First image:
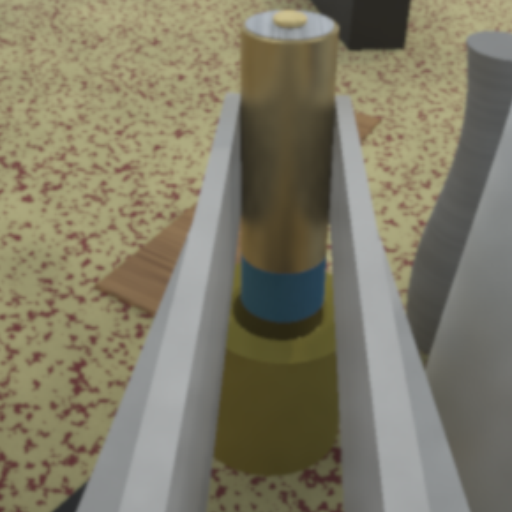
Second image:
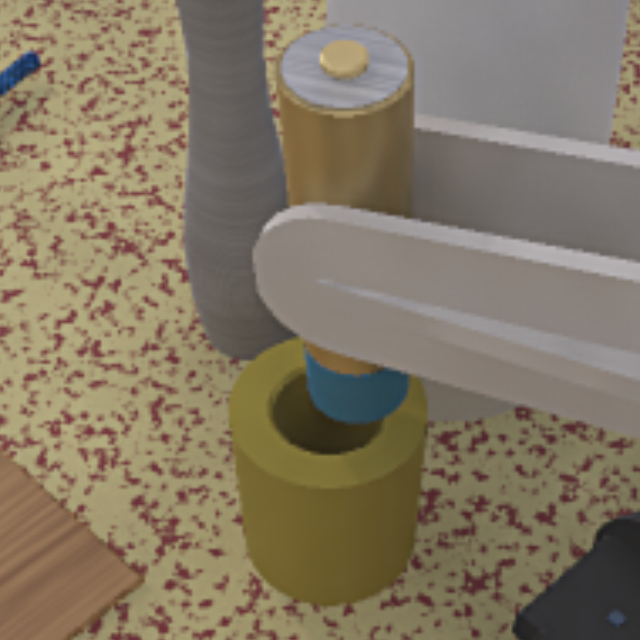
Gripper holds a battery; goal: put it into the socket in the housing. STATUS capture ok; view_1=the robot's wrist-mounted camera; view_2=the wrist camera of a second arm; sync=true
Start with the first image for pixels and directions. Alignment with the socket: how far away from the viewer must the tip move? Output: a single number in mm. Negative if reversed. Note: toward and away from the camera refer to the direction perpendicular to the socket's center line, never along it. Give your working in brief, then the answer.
The first image: tip at [282, 297], socket at [278, 307]
The second image: tip at [358, 384], socket at [328, 407]
Let g be the gap along the axis, d the offset away from the first image's camera, and s the offset to the right in the first image
s ≈ 0.5 mm
In the first image it looks 1.8 mm out along the axis: 0.75 g + 0.66 d = 1.8
In the second image it looks 4.3 mm across the axis (right is positive): -0.93 d + 0.38 s = 4.3
Solving: g = 6.3 mm, d = -4.4 mm
Answer: 4.4
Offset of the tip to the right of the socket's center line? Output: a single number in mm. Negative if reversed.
0.5
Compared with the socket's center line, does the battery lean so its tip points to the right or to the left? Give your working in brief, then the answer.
Tip at [282, 297]
50 mm back along its center line: [289, 23]
If it were straight, that would be at [308, 27]
The difference has a component of 19.3 px to the left
At about 6.92 px/mm, that's 19.3 / 6.92 = 2.8 mm
Its top leans asin(2.8 / 50) = 3° that way, so its tip points to the right
Answer: Right
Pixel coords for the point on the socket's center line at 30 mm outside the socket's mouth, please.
[292, 168]
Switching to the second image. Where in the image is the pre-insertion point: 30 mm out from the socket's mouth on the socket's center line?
[326, 246]
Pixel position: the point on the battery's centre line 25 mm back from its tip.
[352, 251]
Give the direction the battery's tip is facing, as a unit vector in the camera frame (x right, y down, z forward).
[-0.01, 0.48, 0.88]
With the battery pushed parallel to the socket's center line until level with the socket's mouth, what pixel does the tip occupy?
[358, 413]
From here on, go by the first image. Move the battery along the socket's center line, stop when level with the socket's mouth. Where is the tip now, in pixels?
[279, 323]
